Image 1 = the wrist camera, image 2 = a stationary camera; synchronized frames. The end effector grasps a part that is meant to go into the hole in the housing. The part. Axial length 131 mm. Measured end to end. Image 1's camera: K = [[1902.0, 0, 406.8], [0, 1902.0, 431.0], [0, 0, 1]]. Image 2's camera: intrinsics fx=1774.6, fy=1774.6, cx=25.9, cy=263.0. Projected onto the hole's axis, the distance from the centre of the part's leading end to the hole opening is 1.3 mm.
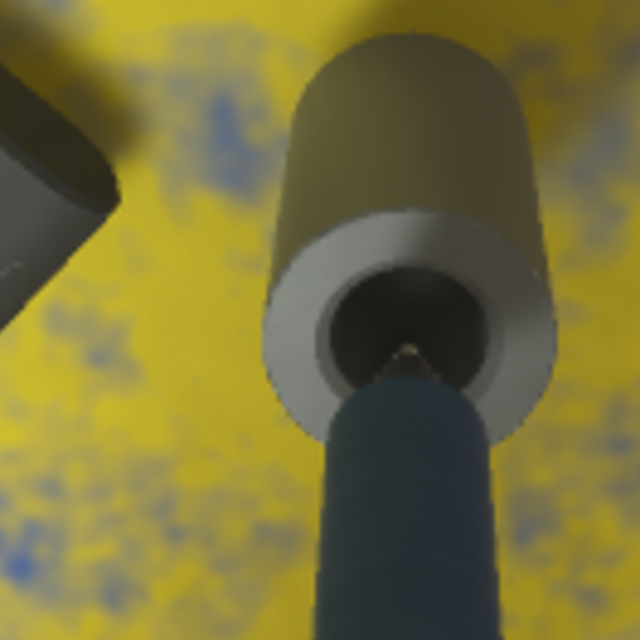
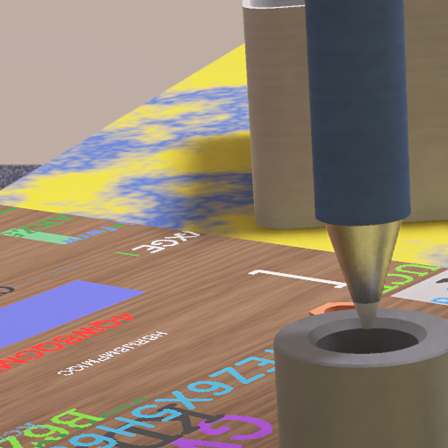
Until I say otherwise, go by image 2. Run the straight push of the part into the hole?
Yes. It's lined up and straight, so slide it straight in.
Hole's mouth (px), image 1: (409, 345)
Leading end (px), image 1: (407, 351)
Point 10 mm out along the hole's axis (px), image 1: (409, 390)
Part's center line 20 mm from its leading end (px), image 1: (407, 447)
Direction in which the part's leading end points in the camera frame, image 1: [0.00, -0.50, 0.86]
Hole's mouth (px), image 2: (366, 335)
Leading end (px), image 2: (367, 327)
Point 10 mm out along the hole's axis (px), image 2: (364, 279)
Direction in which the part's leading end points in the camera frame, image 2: [0.09, 0.96, 0.26]
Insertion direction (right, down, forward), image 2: [0.09, 0.96, 0.26]
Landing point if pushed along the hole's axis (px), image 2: (367, 335)
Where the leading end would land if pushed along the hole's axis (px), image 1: (407, 345)
